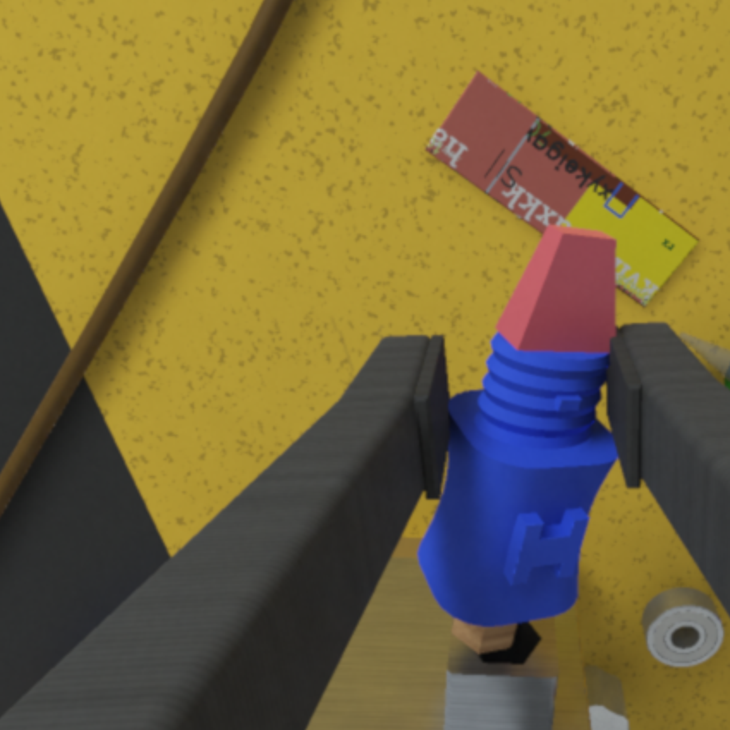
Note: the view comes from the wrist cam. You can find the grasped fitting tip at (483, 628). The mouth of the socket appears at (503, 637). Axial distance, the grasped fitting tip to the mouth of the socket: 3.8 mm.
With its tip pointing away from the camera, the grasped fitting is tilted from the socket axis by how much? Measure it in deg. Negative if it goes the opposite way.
-1
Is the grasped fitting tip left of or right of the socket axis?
left
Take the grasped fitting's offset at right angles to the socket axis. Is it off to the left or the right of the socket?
left
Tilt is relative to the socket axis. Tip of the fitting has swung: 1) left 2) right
1
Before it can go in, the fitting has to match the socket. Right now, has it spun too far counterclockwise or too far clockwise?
counterclockwise
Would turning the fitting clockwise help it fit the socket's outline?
Yes.
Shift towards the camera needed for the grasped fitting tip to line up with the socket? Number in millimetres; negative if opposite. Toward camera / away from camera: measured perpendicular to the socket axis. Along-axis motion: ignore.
-2.4
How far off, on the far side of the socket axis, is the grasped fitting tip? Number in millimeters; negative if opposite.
-2.4
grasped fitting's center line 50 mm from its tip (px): (550, 358)
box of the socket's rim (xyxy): [466, 612, 540, 664]
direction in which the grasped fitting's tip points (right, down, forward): [-0.22, 0.92, 0.32]
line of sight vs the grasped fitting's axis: 48°
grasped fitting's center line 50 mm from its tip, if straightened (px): (501, 352)
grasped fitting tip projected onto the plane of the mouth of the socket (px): (481, 646)
